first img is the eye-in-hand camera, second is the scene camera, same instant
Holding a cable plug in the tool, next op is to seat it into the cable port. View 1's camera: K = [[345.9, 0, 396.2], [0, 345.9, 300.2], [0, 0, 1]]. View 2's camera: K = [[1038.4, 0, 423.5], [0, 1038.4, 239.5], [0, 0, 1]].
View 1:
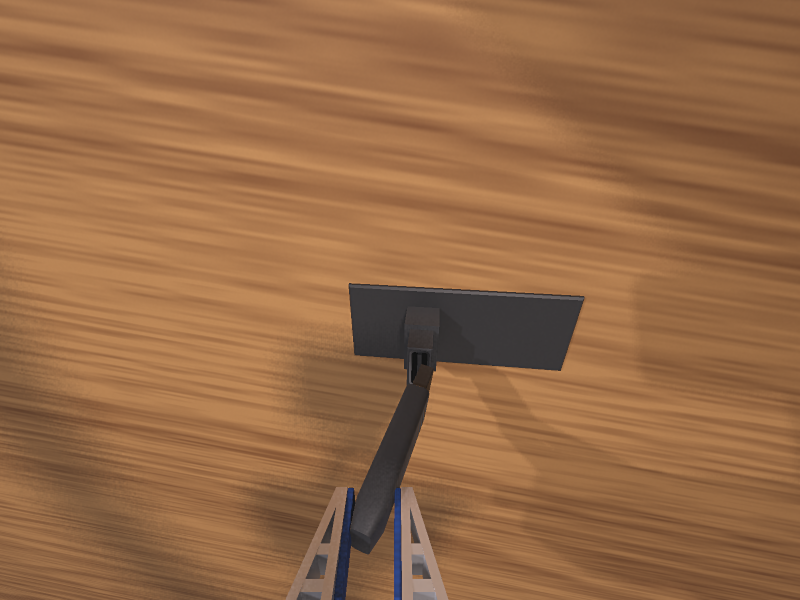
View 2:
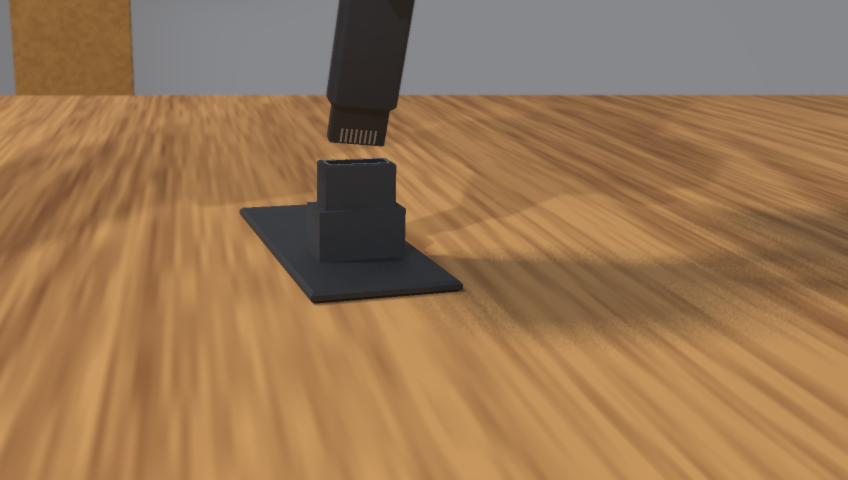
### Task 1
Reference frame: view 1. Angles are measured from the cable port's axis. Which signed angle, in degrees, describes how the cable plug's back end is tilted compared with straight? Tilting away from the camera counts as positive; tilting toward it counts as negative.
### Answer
+4.4°
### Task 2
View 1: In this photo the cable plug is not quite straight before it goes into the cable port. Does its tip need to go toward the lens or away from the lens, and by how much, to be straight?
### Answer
Away from the lens, 4.4°
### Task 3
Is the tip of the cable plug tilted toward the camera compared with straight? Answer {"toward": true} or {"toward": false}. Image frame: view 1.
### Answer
{"toward": true}
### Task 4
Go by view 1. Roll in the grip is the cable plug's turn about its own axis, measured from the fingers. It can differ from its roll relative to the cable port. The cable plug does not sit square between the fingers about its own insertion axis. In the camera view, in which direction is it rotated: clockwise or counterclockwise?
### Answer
Clockwise
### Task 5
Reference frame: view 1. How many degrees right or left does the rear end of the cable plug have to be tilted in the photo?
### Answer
13.8° right.
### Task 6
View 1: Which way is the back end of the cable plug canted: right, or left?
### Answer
It's canted left.
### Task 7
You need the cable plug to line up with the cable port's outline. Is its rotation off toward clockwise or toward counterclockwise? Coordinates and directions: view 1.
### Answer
It's off toward clockwise.
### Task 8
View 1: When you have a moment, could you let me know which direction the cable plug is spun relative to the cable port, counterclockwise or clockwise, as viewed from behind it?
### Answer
Clockwise
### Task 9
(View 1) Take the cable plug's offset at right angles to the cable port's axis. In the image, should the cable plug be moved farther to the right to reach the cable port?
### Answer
No
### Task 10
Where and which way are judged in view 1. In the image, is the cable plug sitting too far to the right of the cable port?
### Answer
Yes
